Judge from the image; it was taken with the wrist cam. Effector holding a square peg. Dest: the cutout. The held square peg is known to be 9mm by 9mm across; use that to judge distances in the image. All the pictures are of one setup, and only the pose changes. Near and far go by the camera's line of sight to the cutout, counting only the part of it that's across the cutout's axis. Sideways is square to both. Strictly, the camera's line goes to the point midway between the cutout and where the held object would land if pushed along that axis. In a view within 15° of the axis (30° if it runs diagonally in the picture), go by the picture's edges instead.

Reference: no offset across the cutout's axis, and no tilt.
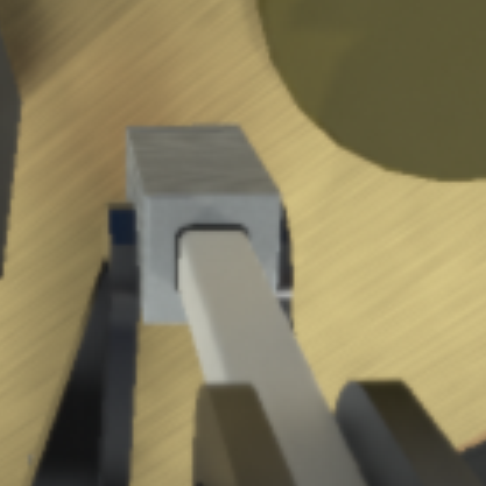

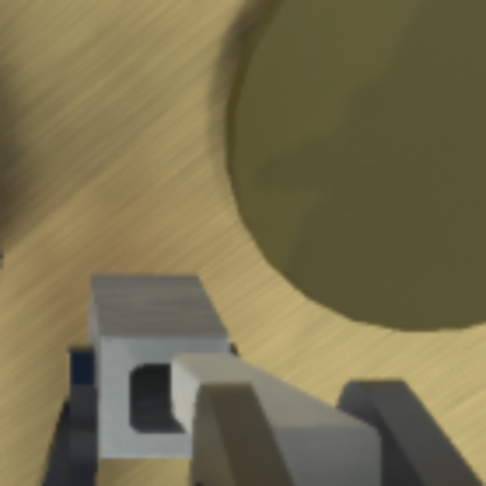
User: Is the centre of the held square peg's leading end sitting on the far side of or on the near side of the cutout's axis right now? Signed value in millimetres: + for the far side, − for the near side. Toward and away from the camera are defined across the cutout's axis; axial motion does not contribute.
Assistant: -1.5
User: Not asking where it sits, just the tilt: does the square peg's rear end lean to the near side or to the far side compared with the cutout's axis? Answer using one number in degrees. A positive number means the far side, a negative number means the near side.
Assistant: -10
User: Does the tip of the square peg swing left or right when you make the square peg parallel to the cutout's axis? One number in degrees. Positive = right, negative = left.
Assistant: 4
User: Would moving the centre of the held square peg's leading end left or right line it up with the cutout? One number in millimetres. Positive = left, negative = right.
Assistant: 5.8
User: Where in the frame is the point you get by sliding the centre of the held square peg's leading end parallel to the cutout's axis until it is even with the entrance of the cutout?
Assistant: x=200, y=375
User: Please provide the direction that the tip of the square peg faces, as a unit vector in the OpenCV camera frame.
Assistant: [-0.09, -0.11, 0.99]
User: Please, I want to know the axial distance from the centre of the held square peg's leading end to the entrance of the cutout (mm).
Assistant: 5.5

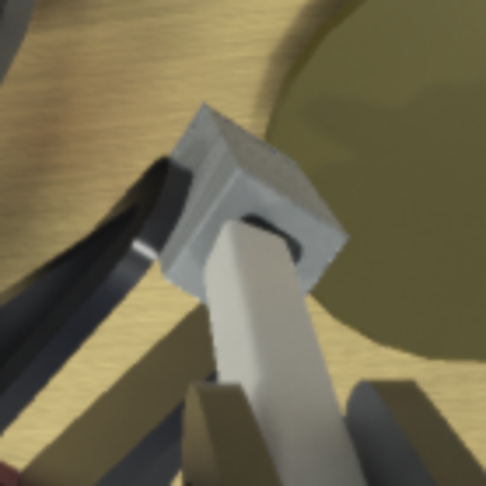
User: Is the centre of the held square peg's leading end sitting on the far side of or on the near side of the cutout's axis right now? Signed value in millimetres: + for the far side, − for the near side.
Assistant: -1.2
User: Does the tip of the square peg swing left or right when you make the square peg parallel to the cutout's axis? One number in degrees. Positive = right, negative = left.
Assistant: -4
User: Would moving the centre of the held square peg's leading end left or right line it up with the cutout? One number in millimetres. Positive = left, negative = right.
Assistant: -1.4
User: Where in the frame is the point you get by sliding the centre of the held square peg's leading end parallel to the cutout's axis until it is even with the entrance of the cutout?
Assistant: x=243, y=255
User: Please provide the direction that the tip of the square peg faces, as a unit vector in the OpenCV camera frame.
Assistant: [-0.01, -0.42, 0.91]
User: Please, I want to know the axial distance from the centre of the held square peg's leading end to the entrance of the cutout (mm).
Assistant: 1.4

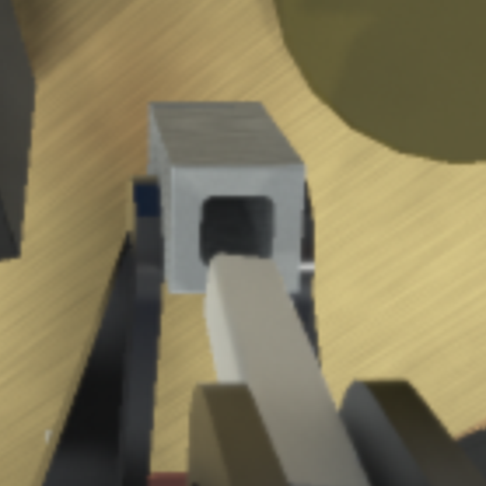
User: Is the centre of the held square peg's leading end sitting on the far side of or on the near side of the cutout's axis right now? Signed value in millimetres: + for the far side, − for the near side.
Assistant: 5.7
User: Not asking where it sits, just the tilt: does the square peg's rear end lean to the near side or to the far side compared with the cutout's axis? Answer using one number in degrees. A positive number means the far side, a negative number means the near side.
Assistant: -5
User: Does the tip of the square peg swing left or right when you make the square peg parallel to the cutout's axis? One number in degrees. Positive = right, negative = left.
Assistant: -1
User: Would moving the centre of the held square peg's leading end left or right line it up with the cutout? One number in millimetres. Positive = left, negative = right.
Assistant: -2.6
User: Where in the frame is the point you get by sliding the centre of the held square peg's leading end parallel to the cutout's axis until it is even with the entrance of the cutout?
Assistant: x=234, y=275
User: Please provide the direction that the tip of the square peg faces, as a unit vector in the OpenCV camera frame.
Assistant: [-0.02, -0.35, 0.94]
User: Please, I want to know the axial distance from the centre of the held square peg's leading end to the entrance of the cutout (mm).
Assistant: 5.5

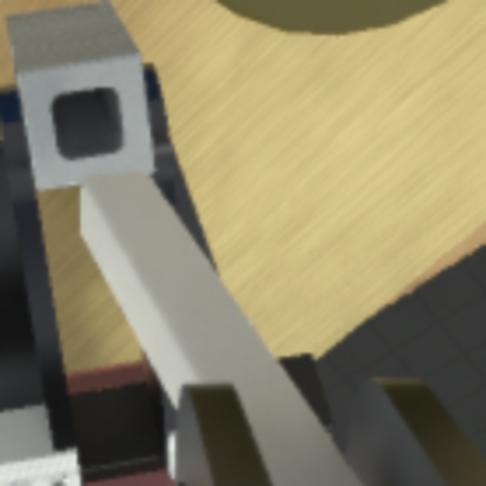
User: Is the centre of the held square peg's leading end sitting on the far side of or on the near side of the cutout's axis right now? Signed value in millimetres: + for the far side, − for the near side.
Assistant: 2.6
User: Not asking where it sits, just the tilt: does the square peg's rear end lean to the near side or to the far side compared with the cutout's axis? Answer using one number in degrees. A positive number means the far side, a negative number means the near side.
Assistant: 9
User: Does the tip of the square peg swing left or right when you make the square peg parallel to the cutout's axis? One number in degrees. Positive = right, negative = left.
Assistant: 6
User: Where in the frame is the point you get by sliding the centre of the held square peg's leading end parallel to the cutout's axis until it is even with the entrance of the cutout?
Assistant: x=92, y=141
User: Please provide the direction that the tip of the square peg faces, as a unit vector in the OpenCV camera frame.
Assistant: [-0.27, -0.53, 0.80]
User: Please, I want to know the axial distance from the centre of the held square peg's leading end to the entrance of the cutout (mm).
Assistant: 29.5

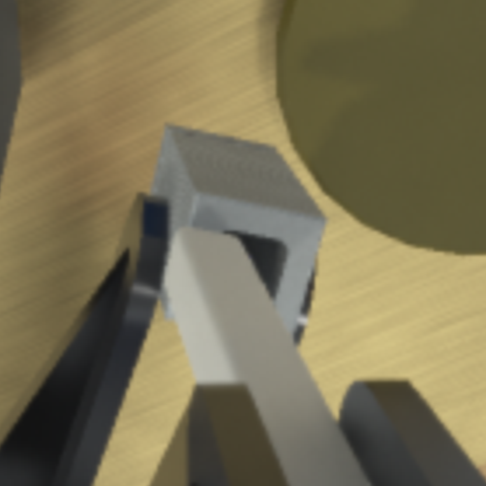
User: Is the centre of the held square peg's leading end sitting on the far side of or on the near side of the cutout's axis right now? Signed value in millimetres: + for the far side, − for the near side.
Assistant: -3.6
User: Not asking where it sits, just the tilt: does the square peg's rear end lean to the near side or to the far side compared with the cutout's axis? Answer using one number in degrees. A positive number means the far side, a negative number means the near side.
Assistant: 0
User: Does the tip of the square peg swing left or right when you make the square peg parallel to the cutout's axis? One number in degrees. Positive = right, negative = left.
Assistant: 1
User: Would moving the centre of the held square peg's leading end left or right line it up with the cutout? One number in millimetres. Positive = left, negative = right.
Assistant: -4.9
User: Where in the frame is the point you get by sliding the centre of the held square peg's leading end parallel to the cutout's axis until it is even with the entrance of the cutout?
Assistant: x=201, y=261
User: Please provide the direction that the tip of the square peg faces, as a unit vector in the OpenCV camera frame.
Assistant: [-0.10, -0.41, 0.91]
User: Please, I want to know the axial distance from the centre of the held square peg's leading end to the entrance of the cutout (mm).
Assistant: 1.0

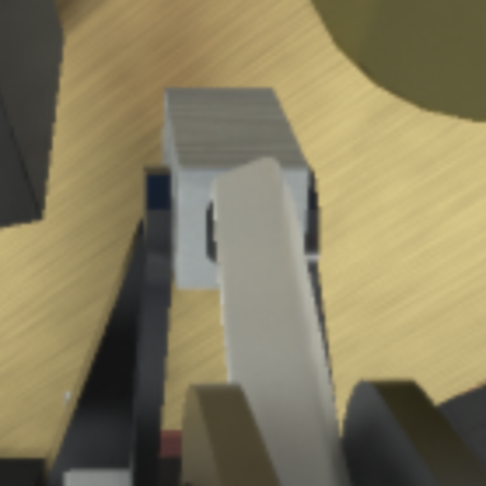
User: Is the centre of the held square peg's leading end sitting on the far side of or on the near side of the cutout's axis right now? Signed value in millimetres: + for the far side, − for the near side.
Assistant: -8.9
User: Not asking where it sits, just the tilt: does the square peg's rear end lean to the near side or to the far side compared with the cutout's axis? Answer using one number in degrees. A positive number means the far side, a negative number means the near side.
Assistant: 4
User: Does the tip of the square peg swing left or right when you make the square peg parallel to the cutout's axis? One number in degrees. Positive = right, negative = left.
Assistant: -4
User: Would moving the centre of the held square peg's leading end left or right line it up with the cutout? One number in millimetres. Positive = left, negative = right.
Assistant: 2.7
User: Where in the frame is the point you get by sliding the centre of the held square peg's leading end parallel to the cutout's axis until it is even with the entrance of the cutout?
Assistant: x=243, y=165
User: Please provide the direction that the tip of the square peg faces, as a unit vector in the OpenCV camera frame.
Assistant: [0.00, -0.56, 0.83]
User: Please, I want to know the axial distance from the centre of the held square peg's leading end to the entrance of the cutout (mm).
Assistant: 12.1
